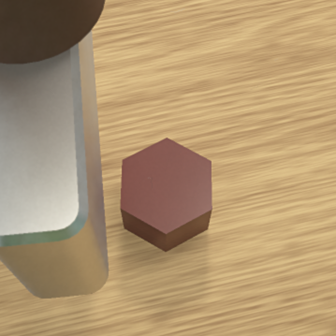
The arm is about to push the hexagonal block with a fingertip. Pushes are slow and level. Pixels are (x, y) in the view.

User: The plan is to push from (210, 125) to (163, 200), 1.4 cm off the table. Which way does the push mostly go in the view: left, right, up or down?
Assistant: down

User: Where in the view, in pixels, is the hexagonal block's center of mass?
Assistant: (166, 195)

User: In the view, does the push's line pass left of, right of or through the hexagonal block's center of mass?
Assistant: Through it

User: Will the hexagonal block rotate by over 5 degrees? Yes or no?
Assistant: No
